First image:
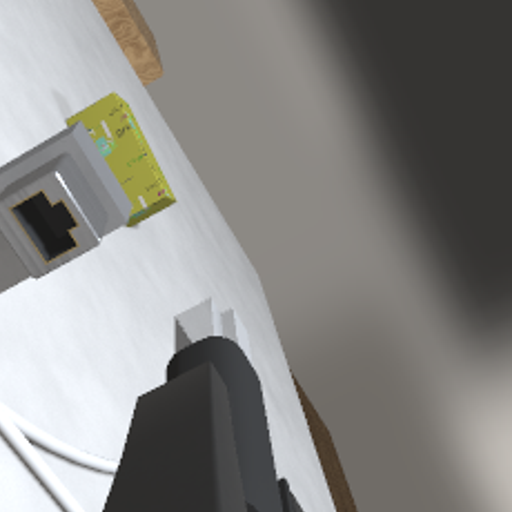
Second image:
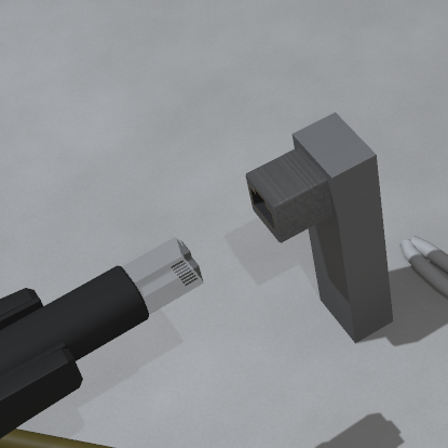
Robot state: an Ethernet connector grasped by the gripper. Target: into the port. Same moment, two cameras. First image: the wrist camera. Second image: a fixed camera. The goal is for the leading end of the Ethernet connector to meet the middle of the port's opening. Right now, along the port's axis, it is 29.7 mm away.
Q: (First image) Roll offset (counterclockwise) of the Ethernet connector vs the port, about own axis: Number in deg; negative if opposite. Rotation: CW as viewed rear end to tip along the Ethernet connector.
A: 0
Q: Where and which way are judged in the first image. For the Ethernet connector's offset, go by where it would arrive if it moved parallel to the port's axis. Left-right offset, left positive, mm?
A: -32.3 mm
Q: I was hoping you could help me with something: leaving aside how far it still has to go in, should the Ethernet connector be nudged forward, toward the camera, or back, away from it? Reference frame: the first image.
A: forward
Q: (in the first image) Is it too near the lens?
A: No
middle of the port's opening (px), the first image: (44, 227)
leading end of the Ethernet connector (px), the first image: (210, 334)
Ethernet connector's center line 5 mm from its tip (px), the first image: (211, 348)
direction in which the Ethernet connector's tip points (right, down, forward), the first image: [-0.04, -0.46, 0.89]
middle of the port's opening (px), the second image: (262, 208)
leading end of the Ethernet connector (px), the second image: (189, 259)
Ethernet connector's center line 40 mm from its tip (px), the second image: (36, 346)
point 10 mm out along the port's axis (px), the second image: (230, 225)
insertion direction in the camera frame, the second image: [0.82, -0.43, 0.37]
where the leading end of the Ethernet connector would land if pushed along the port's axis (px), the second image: (295, 204)
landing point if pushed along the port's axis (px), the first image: (208, 273)
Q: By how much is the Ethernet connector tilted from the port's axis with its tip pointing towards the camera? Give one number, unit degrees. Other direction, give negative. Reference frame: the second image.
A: -1
